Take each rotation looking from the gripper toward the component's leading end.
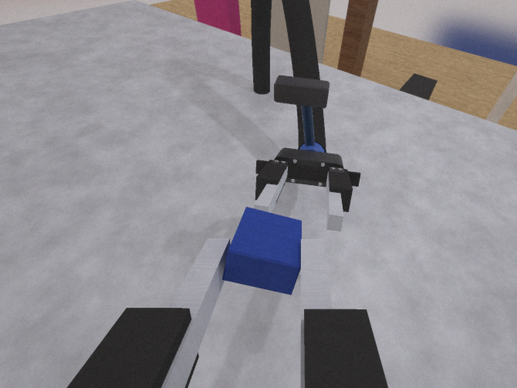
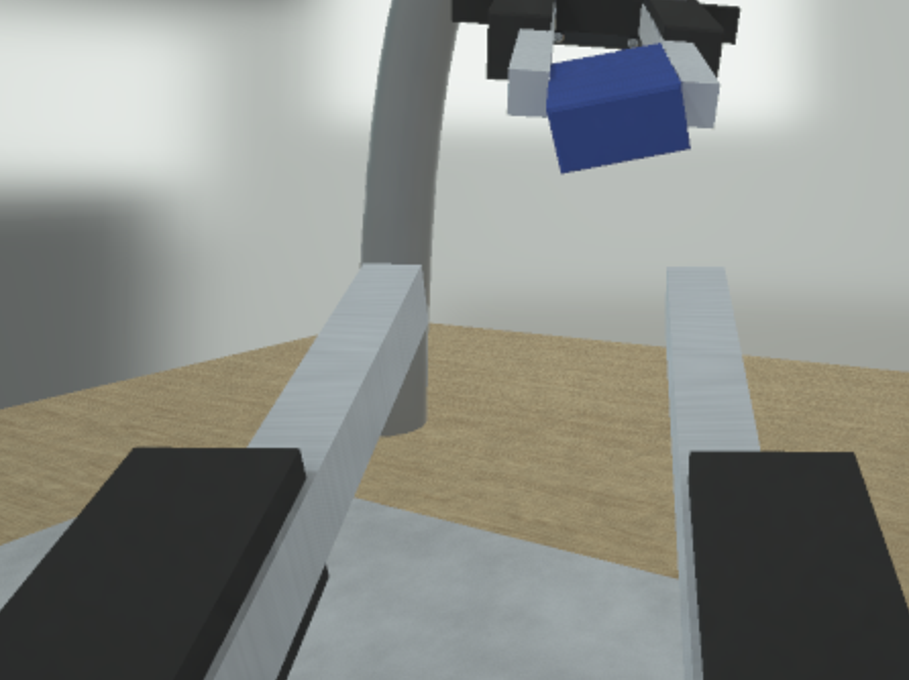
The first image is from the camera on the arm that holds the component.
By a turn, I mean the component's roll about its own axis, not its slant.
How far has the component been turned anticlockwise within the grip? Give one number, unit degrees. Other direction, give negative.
-15
